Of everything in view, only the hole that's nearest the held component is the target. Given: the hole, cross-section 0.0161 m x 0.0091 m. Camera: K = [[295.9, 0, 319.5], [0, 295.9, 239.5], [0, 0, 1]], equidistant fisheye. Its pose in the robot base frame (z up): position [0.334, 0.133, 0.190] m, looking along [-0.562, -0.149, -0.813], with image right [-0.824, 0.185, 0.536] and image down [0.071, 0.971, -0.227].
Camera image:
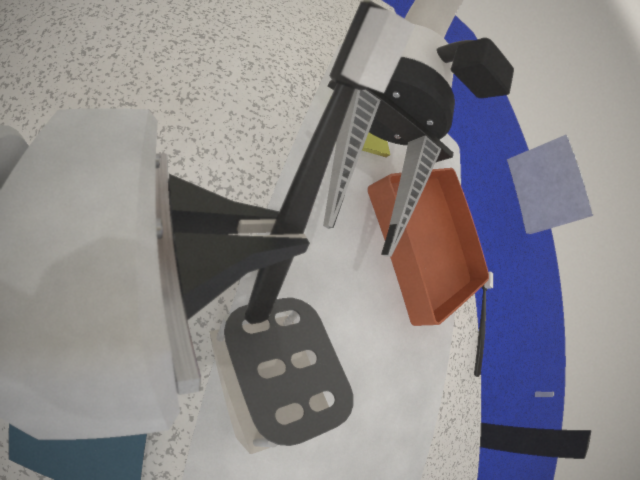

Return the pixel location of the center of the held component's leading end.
[255, 320]

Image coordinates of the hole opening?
[256, 324]

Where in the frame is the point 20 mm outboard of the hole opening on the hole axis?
[266, 309]

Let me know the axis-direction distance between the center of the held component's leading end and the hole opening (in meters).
0.0064 m

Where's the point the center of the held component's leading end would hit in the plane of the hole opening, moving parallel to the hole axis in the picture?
[252, 325]

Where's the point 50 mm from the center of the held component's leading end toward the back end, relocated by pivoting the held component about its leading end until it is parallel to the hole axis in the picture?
[287, 271]

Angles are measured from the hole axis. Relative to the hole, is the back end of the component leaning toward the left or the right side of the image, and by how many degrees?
Toward the left side, 4 degrees

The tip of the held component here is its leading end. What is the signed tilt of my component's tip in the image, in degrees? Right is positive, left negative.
4°

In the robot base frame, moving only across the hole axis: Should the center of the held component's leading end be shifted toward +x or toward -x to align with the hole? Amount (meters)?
-x, 0.0023 m

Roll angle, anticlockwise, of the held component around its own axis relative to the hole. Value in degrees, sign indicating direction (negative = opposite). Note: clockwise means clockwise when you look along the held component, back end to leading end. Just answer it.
-2

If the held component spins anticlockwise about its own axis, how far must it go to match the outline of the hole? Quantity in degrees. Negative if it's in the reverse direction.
2

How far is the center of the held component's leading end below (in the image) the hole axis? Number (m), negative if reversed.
0.0010

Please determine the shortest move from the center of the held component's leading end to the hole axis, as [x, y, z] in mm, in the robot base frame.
[-2.3, 0.0, 0.0]

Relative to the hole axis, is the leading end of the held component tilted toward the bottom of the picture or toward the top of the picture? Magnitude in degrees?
down, 10 deg

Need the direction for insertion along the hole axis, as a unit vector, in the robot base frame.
[0.00, 0.40, -0.92]

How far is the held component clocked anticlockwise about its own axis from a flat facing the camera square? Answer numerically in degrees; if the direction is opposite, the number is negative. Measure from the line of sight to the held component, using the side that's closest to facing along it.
34
